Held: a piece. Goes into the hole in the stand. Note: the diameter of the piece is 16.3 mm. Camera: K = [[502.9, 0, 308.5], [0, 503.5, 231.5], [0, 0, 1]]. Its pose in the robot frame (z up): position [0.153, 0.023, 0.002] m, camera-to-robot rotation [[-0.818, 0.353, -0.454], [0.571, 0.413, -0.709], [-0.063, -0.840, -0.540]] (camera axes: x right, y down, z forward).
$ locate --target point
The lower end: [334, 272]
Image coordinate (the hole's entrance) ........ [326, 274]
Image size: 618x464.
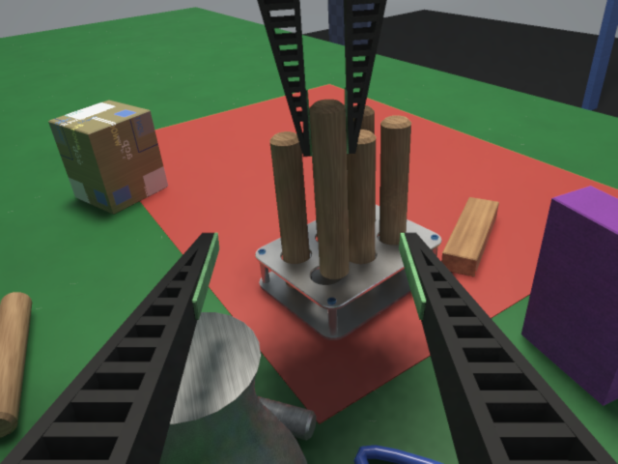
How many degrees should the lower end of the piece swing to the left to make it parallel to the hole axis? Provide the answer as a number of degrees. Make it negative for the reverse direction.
0
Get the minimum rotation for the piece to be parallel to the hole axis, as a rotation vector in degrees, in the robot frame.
[0, 0, 0]
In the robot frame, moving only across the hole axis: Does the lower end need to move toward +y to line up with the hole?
No
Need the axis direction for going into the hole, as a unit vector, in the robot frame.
[0.00, 0.00, -1.00]
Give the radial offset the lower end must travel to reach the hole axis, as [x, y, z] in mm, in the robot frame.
[3.4, -3.2, 0.0]
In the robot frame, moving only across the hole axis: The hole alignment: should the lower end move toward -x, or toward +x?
+x
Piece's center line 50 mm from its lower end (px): [331, 193]
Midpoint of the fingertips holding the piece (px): [329, 153]
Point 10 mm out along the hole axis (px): [325, 259]
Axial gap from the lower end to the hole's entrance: 1.3 mm
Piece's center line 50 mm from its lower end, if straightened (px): [331, 193]
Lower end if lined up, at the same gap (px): [326, 272]
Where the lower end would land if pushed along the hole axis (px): [334, 274]
